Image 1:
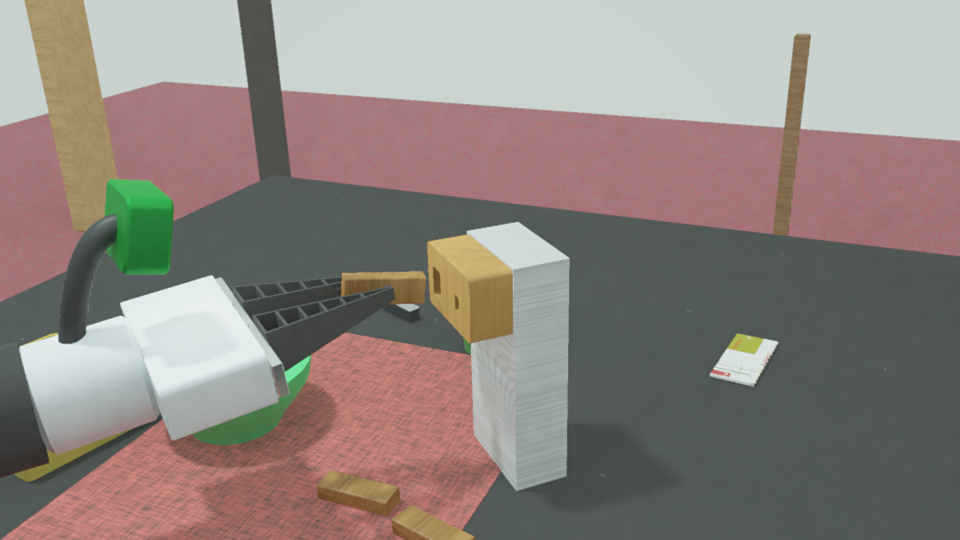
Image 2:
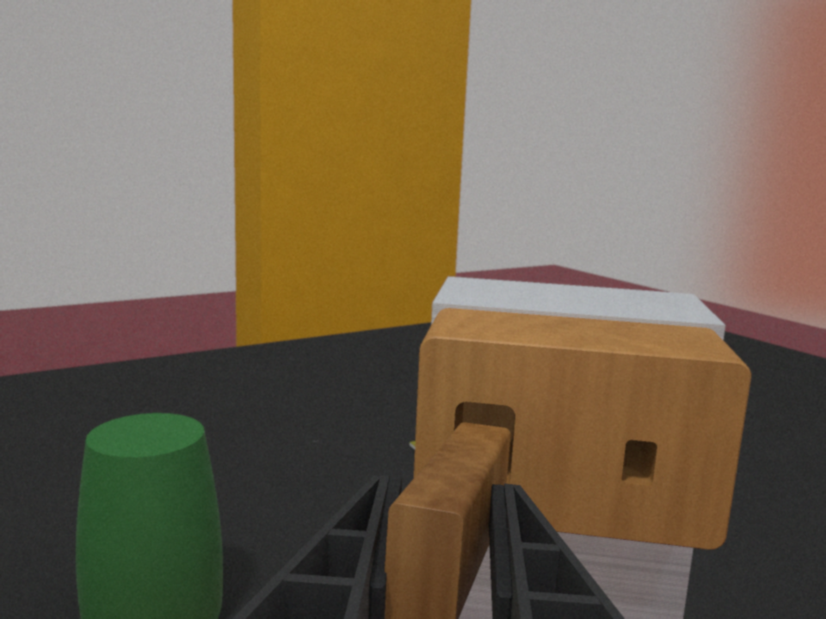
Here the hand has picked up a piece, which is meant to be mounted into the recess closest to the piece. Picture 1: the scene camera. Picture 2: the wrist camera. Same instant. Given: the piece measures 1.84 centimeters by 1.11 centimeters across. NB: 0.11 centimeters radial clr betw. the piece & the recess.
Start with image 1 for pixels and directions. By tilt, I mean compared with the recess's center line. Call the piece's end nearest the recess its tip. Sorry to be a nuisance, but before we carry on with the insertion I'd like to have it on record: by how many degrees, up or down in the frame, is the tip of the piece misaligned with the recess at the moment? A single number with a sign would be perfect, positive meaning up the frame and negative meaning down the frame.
-9°
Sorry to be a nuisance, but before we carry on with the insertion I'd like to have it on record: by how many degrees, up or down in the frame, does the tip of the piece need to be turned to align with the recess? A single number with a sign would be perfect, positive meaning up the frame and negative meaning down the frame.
+9°
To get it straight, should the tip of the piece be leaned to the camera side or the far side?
Lean it 3° to the far side.
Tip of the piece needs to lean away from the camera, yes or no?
Yes
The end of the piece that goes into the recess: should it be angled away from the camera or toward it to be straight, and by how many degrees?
Away from the camera, 3°
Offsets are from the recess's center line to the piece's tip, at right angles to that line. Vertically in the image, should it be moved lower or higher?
Higher
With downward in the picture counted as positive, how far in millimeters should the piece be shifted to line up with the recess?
-0.6 mm
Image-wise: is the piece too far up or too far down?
Too far down
